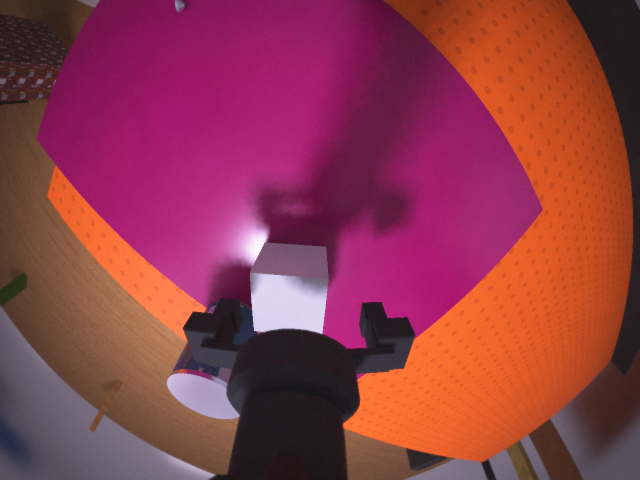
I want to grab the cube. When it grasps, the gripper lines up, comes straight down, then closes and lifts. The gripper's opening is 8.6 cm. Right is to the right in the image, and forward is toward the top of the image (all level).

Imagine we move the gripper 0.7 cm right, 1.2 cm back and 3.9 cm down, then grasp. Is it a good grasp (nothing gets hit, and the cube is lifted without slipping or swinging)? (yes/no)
no

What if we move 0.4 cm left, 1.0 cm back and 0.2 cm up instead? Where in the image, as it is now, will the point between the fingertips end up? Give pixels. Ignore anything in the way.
(295, 325)

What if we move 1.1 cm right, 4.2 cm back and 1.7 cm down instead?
(316, 338)

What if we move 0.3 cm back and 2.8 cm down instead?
(302, 294)

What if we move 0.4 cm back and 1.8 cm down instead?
(301, 303)

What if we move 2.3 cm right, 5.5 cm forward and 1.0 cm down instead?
(334, 236)

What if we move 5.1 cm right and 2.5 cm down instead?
(365, 293)

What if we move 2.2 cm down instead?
(301, 295)

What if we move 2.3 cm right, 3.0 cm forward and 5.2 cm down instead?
(329, 245)
